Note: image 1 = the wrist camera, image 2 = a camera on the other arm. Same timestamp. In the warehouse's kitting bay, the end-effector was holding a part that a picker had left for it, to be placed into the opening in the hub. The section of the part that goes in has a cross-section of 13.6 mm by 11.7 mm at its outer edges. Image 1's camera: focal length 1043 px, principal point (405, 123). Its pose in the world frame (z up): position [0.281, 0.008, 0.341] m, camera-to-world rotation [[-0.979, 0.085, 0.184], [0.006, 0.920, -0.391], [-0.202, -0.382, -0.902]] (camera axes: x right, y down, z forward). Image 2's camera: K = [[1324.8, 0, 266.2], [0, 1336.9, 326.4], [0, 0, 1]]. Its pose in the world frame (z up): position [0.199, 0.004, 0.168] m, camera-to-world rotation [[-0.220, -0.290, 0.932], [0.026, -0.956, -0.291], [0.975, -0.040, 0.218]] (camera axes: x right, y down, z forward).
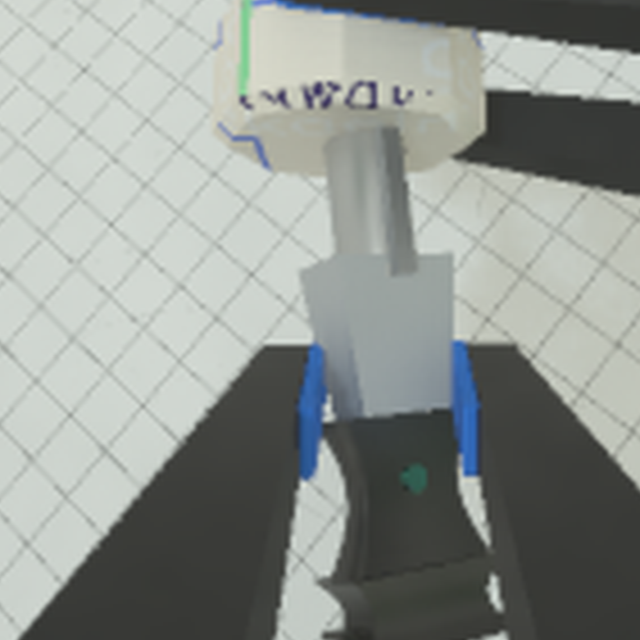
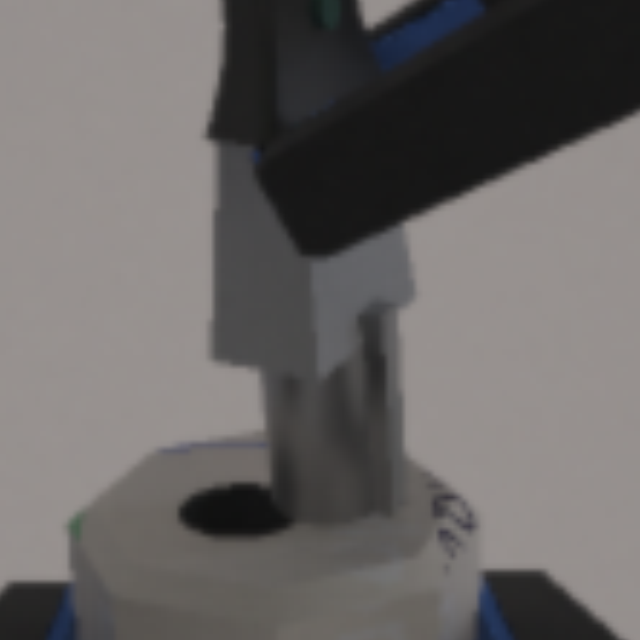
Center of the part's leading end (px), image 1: (362, 140)
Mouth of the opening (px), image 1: (366, 151)
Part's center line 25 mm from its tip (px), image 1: (382, 309)
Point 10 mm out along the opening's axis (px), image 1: (366, 213)
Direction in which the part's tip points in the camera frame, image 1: [-0.12, -0.95, 0.28]
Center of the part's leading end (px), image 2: (330, 495)
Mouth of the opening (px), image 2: (241, 510)
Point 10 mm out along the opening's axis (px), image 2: (238, 415)
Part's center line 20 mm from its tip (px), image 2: (316, 309)
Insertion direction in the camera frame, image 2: [0.02, 0.95, 0.30]
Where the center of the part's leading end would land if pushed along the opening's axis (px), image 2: (330, 506)
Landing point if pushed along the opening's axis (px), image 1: (362, 132)
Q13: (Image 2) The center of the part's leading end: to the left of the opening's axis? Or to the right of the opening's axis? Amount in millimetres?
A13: 8.9 mm right
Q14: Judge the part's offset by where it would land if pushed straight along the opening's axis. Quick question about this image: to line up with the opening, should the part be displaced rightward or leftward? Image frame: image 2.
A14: It should be displaced leftward.
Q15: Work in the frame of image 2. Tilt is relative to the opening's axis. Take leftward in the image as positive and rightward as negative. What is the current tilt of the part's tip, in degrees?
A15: -3.6°
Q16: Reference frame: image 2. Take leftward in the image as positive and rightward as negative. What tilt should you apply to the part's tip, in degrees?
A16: 3.6°
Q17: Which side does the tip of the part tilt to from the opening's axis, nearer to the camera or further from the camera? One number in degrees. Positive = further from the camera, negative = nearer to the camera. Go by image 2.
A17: 6.3
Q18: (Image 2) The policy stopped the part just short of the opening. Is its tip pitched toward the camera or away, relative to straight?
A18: Its tip is pitched away from the camera.
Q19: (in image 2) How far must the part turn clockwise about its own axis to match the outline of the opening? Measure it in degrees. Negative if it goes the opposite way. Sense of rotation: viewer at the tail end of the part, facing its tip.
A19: -31.8
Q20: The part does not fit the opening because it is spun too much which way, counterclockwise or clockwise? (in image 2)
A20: clockwise
